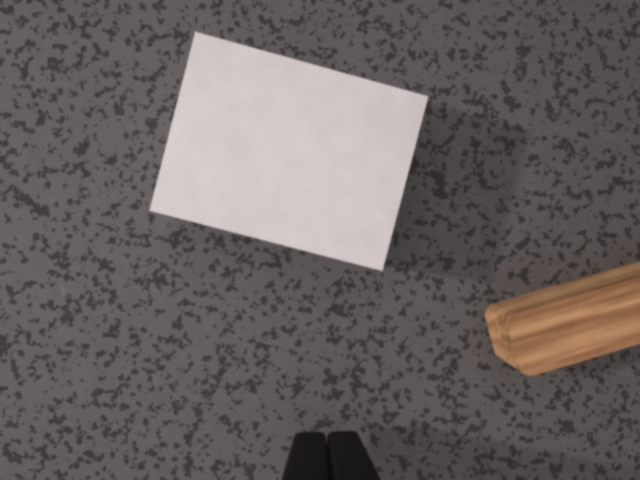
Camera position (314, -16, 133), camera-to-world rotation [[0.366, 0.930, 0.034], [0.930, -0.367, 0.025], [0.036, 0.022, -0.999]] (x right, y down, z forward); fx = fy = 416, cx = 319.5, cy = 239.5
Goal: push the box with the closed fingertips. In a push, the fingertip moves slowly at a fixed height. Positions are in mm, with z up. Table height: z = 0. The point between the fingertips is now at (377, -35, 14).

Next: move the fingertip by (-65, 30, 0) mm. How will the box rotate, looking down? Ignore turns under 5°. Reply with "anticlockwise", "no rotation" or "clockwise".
anticlockwise
